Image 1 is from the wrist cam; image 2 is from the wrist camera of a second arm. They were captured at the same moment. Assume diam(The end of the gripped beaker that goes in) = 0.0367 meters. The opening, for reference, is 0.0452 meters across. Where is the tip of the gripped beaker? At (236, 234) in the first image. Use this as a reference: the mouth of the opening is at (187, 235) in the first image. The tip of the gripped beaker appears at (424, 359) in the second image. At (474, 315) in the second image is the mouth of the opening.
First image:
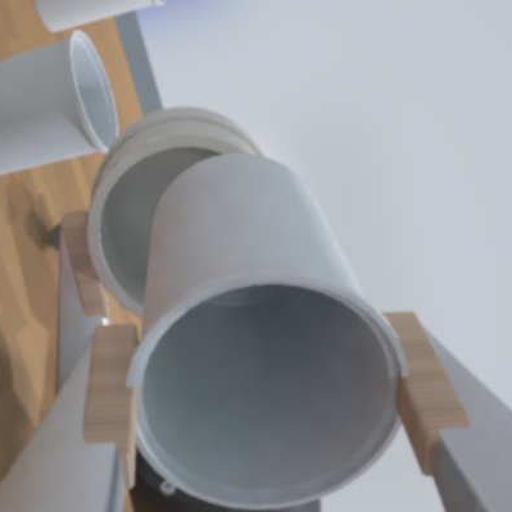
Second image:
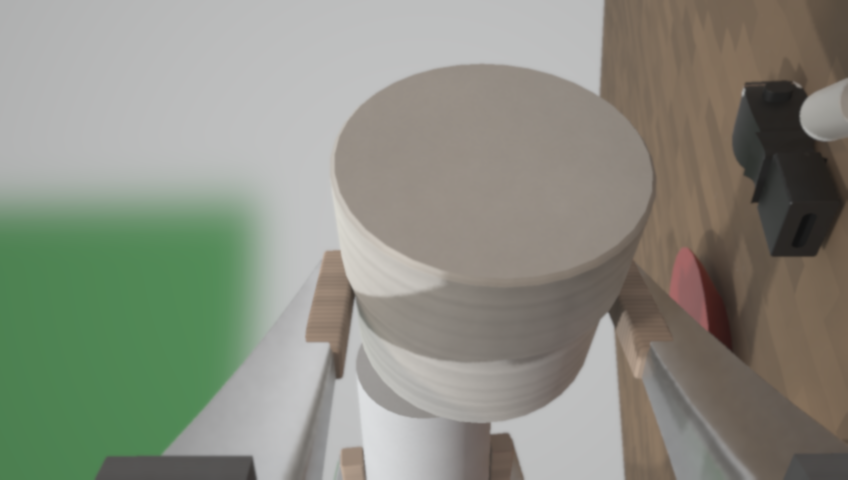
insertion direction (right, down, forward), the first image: [-0.01, -0.34, 0.94]
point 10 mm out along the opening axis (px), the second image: (471, 339)
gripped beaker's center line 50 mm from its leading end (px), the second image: (427, 461)
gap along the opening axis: 30.6 mm
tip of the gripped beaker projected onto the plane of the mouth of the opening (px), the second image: (424, 291)
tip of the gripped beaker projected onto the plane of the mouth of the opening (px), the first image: (227, 203)
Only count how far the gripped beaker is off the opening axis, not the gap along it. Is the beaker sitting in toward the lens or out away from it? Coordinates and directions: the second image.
out
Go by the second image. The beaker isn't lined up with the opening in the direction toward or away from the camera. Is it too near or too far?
Too far
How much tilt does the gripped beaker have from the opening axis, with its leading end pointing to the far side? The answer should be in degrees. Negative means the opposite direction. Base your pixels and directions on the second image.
9
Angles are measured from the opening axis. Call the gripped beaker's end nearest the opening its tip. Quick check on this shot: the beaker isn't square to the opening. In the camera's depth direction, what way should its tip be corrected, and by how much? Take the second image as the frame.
Toward the camera, 9°
